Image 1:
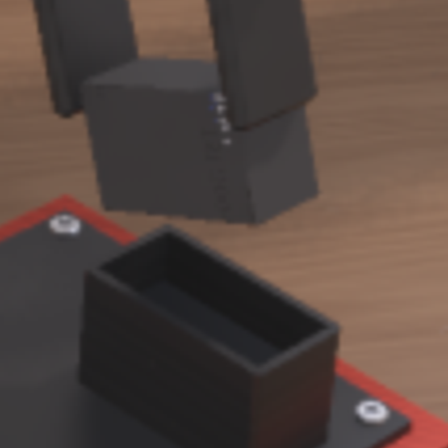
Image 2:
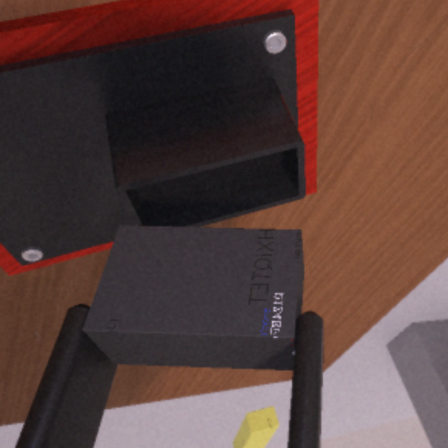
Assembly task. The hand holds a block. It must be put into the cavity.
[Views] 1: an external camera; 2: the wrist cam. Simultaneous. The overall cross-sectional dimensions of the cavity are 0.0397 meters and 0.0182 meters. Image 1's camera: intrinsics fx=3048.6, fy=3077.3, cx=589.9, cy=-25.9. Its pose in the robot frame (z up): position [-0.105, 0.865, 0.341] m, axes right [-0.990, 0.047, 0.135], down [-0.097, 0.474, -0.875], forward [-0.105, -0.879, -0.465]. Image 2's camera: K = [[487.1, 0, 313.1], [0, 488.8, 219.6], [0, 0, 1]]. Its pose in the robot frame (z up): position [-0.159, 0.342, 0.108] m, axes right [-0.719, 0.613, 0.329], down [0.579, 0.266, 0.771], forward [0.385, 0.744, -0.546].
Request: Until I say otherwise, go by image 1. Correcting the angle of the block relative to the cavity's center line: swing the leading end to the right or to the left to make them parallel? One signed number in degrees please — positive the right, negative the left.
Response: -15
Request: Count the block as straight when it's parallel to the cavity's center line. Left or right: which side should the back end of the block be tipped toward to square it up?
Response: Right
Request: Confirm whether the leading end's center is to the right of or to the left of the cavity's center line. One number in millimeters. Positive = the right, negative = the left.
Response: -2
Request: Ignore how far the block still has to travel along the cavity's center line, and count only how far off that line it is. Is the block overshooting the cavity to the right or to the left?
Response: left
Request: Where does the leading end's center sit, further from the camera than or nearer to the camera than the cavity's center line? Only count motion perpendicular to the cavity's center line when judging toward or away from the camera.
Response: further
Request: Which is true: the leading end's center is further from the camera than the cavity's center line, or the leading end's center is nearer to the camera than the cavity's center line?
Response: further
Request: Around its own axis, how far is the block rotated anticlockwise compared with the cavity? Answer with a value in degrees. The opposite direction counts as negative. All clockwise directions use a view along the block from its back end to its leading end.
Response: 1
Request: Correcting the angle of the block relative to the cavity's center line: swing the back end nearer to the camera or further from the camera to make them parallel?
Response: nearer
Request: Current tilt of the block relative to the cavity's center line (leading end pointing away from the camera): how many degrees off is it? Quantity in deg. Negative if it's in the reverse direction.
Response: -16
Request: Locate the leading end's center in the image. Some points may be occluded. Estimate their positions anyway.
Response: [210, 203]
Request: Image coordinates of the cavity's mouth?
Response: [212, 296]
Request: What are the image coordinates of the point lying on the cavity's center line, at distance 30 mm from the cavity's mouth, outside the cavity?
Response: [225, 151]
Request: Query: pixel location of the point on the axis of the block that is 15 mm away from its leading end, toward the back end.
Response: [195, 120]
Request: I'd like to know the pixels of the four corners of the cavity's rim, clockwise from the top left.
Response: [96, 267], [168, 230], [329, 326], [258, 367]
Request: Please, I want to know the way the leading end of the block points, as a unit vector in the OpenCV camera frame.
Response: [0.14, 0.96, 0.22]
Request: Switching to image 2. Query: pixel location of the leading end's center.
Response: [217, 249]
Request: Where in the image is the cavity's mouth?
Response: [220, 193]
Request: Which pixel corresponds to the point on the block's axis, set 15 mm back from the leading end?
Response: [204, 311]
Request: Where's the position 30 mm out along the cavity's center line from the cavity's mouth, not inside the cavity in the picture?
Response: [252, 300]
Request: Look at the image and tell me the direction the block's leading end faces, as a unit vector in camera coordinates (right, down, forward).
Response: [0.04, -0.79, 0.61]
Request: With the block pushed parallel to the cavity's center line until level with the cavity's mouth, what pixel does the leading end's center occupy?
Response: [201, 192]
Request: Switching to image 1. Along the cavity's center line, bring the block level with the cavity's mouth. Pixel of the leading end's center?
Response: [203, 282]
